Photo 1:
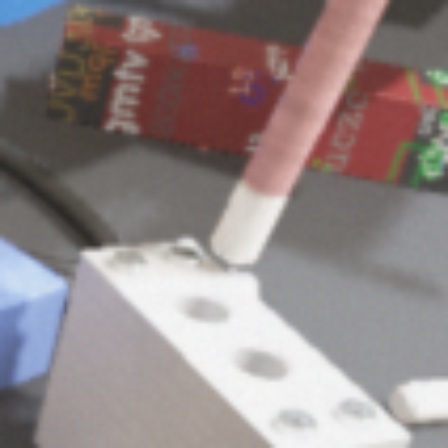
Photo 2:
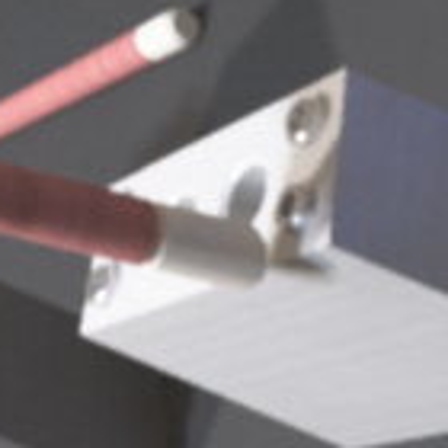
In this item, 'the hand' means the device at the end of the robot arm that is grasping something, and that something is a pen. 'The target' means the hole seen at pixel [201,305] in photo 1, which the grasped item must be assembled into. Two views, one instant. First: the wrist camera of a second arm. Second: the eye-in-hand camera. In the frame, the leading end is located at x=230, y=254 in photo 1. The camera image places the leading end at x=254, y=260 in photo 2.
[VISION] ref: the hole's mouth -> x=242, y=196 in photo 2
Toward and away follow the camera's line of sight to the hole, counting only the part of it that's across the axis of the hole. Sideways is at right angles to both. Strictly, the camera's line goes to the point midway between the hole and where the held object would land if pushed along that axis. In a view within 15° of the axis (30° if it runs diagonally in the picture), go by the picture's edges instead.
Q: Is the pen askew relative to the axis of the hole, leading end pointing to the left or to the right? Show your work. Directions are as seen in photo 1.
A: Leading end at x=230, y=254
30 mm back along its center line: x=314, y=87
If it were straight, that would be at x=284, y=83
The difference has a component of 29.7 px to the right
At about 7.04 px/mm, that's 29.7 / 7.04 = 4.2 mm
Its tail end leans asin(4.2 / 30) = 8° that way, so its leading end points to the left
Final answer: left
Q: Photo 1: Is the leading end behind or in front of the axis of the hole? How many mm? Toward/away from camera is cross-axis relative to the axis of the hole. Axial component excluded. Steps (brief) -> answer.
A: Photo 1: leading end at x=230, y=254, hole at x=201, y=305
Photo 2: leading end at x=254, y=260, hole at x=242, y=196
Let g be the gap along the axis, d the offset away from photo 1's camera, and s the offset to the right in photo 1
s ≈ 1.9 mm
In photo 1 it looks 9.1 mm out along the axis: 0.87 g + 0.49 d = 9.1
In photo 2 it looks -3.3 mm out along the axis: 0.9 g - 0.42 d + 0.12 s = -3.3
Solving: g = 2.6 mm, d = 14.0 mm
Final answer: behind, 14.0 mm
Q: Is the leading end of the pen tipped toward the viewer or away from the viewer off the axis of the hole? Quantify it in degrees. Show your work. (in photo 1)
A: If it were straight, the pen would be seen about 63° from end-on
It's seen about 67° from end-on
Its tail end leans 67 - 63 = 4° away from the viewer, so its leading end points toward the viewer
Final answer: toward, 4°
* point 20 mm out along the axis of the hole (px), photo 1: x=236, y=191
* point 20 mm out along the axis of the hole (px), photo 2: x=83, y=128
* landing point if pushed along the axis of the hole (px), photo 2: x=277, y=270
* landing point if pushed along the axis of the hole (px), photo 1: x=226, y=268
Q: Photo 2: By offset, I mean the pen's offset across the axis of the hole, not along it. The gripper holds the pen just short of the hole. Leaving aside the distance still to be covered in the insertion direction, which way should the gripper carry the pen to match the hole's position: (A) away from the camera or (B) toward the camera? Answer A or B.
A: A
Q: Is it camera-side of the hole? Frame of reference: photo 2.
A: Yes.
